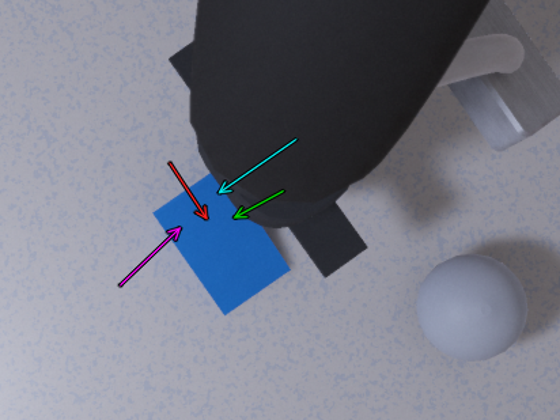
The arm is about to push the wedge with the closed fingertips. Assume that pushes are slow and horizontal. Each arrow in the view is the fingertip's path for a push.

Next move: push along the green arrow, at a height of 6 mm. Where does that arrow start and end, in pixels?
From (283, 190) to (235, 217)

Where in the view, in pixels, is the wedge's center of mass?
(213, 229)

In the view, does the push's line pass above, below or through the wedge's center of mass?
Through it

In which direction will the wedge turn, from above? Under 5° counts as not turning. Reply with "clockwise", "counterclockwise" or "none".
none
